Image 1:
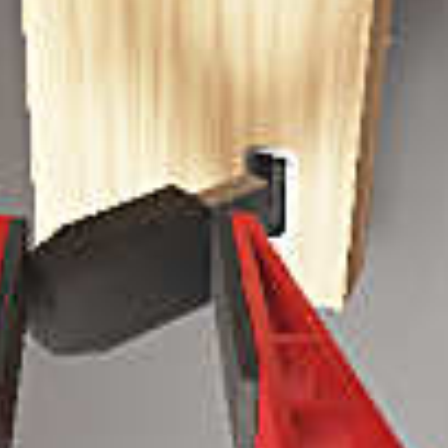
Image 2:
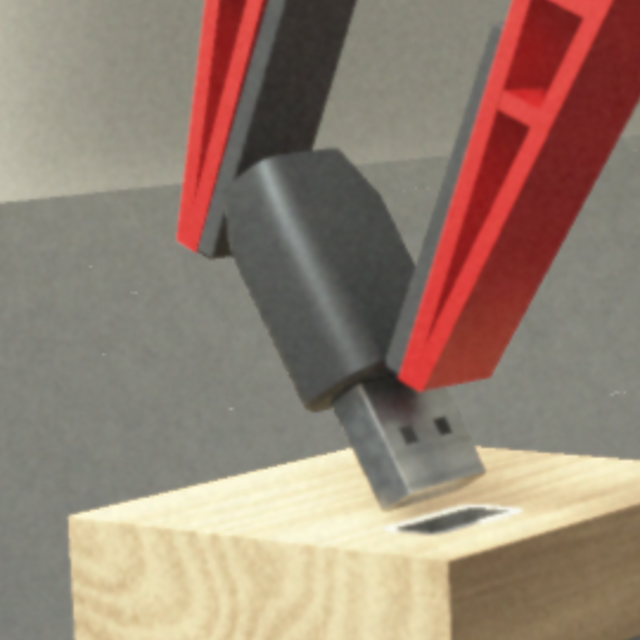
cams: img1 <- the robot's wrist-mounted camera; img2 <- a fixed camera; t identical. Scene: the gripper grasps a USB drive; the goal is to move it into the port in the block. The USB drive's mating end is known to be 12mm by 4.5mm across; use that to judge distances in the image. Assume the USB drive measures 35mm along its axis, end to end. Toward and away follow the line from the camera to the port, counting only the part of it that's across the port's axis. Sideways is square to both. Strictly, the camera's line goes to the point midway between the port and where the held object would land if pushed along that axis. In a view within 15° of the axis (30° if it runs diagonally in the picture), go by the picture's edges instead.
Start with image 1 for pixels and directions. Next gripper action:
Tilt the USB drive's rear end 25 degrees right and 16 degrees towards the camera, pivoting on its leading end. Shift the USB drive 1.9 mm towards the camera. Then push it straight in.
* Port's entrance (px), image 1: [268, 196]
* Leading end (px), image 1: [257, 216]
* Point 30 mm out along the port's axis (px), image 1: [191, 305]
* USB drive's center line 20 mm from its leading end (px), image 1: [141, 264]
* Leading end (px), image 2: [435, 493]
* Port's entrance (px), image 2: [453, 520]
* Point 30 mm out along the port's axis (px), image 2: [440, 210]
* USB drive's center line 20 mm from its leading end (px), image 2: [347, 309]
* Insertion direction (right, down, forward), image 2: [0.04, 0.99, 0.14]
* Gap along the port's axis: 2.9 mm
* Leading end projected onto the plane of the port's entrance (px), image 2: [437, 522]
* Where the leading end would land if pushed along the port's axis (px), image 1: [264, 207]
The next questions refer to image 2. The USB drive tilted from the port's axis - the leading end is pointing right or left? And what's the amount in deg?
23 degrees right
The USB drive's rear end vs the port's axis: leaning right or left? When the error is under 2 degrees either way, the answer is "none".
Left
